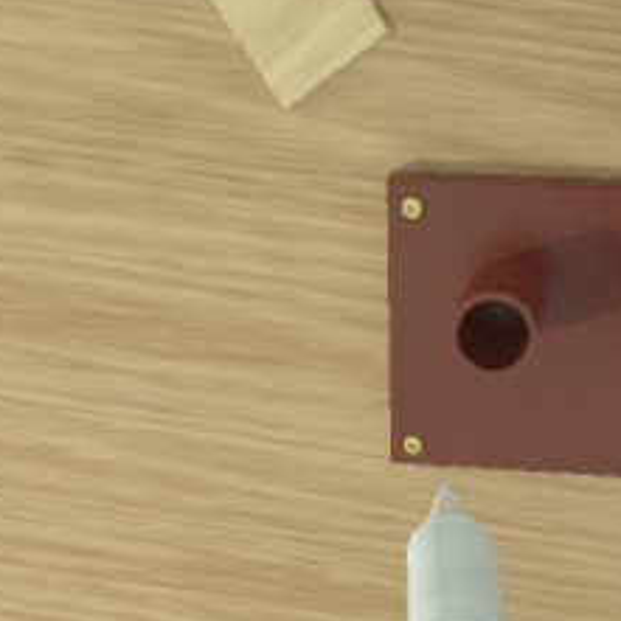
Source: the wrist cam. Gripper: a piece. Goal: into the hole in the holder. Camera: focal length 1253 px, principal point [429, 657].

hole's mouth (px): [493, 336]
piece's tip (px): [444, 488]
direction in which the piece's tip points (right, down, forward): [-0.02, -0.51, 0.86]
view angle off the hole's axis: 19°
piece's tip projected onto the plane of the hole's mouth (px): [500, 308]
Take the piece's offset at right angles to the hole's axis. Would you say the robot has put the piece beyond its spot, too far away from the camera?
No
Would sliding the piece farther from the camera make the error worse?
No
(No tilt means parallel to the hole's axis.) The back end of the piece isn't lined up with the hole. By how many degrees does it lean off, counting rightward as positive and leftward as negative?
+8°
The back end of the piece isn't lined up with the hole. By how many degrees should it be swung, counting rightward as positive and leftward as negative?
-8°
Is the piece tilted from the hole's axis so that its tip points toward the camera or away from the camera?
away
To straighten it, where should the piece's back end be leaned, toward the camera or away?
It should be leaned away from the camera.
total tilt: 10°
